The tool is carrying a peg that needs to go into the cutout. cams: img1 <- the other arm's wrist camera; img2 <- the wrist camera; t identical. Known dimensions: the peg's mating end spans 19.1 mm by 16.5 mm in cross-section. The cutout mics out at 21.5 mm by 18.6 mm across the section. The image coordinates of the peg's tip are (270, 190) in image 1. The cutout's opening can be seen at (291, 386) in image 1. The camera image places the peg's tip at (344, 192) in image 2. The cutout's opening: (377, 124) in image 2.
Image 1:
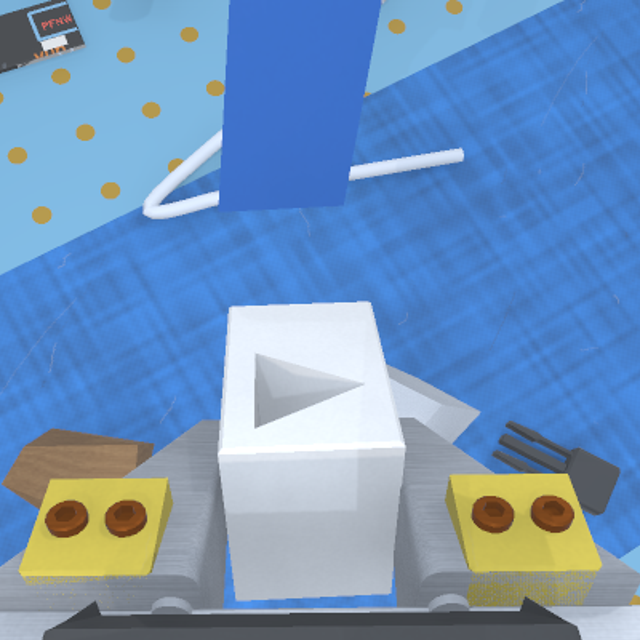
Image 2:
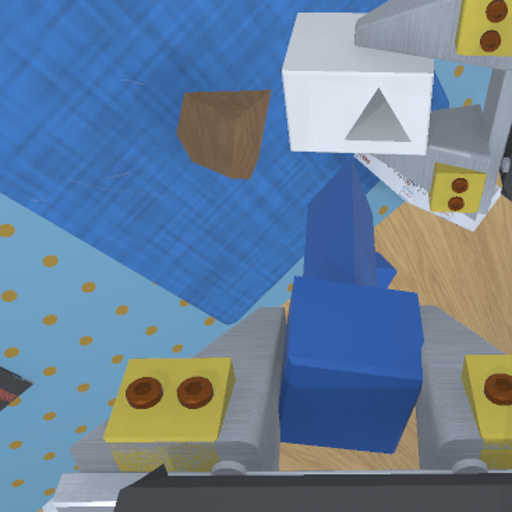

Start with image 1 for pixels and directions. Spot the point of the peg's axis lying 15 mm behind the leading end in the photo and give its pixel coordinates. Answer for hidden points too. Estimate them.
(282, 84)

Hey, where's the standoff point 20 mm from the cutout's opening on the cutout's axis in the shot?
(288, 277)

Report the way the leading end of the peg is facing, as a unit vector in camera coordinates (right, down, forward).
[-0.13, 0.71, 0.70]

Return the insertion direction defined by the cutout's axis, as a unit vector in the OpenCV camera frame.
[0.02, 0.77, 0.63]

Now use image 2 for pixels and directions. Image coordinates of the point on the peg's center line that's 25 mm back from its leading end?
(344, 245)

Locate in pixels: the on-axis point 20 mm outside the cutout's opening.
(374, 164)

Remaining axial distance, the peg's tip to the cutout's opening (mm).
30 mm

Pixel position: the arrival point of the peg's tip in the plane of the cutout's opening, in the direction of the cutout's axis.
(352, 129)

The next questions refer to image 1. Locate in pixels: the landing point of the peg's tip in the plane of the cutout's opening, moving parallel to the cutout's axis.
(278, 361)

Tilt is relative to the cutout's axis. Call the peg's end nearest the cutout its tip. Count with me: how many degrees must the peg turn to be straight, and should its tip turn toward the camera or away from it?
6 degrees, toward the camera.

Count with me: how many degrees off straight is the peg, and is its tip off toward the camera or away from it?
6 degrees, away from the camera.

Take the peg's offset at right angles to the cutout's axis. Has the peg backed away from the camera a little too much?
Yes

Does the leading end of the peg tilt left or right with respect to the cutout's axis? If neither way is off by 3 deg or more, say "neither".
left

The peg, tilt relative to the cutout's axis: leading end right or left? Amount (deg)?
8 deg left

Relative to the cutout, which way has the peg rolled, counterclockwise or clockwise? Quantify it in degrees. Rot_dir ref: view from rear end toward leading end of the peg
12 deg clockwise

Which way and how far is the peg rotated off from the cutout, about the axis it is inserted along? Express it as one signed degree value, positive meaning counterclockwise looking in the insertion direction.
-12°

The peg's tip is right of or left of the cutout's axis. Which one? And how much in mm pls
2 mm left

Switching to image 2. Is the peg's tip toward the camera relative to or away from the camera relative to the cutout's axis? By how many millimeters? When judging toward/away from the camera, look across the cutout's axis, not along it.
3 mm away

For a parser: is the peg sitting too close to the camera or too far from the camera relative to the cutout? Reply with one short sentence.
It is too far from the camera.

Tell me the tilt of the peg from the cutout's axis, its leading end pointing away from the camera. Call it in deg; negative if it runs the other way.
+9

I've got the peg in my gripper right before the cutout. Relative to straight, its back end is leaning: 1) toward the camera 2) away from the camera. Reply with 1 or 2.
1
